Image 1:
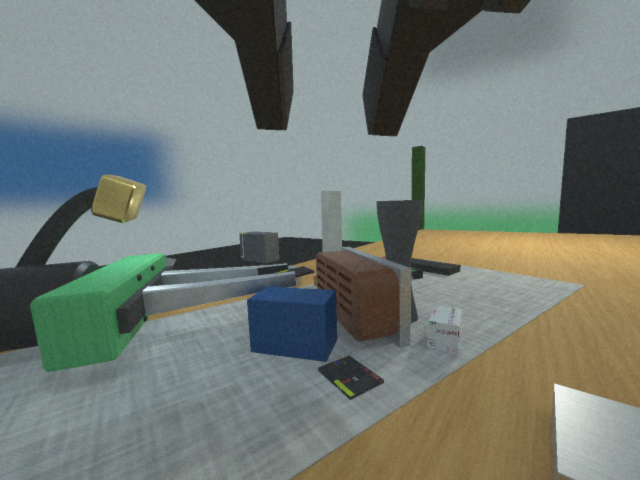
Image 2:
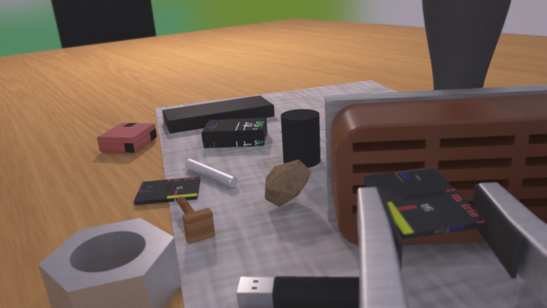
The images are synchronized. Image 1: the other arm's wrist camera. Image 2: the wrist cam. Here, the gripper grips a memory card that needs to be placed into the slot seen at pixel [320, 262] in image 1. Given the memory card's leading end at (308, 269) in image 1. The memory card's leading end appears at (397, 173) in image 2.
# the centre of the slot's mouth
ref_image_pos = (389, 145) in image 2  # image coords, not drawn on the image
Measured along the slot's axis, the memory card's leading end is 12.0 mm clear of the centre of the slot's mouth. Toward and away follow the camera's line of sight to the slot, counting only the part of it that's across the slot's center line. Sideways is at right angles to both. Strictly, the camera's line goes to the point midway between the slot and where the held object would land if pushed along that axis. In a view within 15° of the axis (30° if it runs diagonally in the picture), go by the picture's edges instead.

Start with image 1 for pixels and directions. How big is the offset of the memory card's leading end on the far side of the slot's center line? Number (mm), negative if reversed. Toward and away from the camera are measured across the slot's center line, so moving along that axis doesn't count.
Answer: 1

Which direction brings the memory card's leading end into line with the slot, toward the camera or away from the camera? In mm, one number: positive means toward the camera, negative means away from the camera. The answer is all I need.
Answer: 1

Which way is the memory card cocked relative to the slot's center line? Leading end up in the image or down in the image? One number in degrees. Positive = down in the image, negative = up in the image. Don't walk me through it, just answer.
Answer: -8

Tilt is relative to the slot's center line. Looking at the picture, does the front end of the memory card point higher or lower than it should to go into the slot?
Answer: higher

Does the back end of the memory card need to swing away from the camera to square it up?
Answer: Yes

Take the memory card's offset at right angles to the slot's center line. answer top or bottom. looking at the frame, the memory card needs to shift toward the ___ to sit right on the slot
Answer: top

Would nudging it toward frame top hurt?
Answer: No
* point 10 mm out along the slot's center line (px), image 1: (310, 263)
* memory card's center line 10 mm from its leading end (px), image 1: (299, 271)
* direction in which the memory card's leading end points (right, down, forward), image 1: [0.87, -0.18, 0.46]
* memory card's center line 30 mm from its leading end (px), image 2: (442, 226)
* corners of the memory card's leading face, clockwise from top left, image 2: (362, 175), (432, 166), (431, 172), (362, 181)
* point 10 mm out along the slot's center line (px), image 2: (395, 156)
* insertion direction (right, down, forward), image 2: [0.03, -0.37, 0.93]
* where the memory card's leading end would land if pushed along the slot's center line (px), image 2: (390, 160)
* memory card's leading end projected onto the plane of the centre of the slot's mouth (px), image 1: (321, 267)

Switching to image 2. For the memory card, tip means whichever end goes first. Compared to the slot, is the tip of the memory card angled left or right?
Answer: Left.
